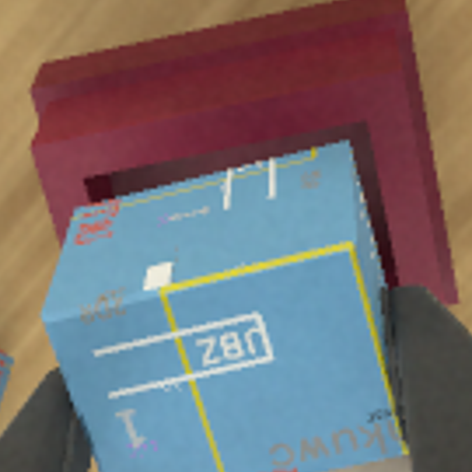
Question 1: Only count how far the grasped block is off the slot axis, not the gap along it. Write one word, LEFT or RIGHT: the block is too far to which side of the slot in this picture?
LEFT
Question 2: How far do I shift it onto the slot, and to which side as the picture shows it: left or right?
0.9 mm to the right
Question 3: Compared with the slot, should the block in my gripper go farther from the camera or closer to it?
It should go farther from the camera.
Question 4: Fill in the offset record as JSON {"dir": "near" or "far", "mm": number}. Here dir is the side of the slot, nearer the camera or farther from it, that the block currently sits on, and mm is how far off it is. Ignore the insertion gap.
{"dir": "near", "mm": 3.1}
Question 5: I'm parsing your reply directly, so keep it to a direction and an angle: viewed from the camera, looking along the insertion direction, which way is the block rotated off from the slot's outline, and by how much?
counterclockwise 3°
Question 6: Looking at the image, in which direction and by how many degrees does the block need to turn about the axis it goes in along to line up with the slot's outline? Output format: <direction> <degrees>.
clockwise 3
